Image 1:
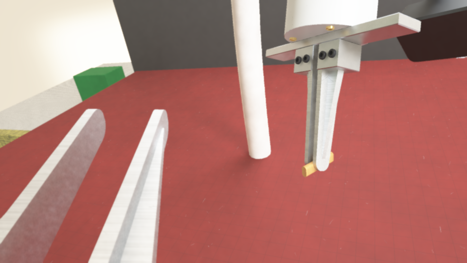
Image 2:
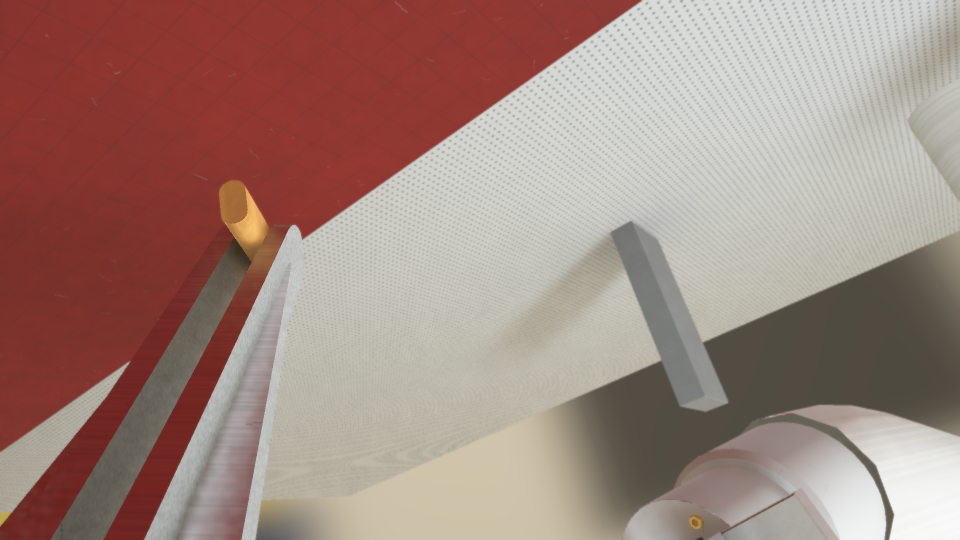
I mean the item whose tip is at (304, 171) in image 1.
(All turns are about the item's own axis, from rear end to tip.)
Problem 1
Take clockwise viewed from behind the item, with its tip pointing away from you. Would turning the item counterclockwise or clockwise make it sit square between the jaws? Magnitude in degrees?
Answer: 16° clockwise

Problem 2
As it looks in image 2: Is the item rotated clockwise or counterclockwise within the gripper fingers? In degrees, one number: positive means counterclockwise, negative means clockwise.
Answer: 16

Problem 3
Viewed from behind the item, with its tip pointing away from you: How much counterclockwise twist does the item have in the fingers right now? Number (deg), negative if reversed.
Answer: 16

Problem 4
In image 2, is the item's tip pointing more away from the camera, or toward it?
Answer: Away

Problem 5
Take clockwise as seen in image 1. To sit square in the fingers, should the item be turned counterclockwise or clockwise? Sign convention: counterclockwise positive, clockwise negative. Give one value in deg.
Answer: 16
